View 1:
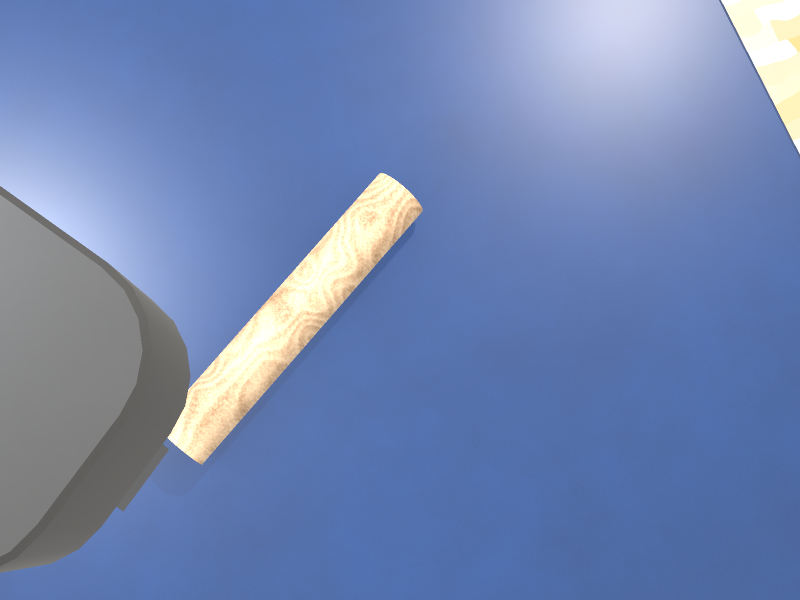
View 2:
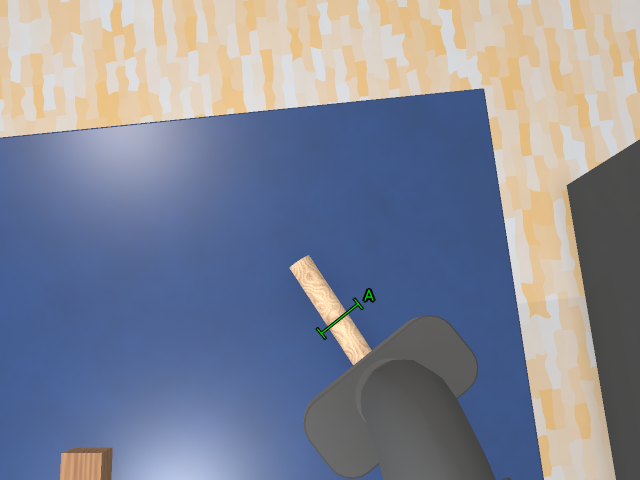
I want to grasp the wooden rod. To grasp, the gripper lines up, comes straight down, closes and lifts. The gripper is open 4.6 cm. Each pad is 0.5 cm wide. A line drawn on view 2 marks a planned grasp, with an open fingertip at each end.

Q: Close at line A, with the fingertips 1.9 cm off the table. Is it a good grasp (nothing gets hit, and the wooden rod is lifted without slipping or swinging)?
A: No
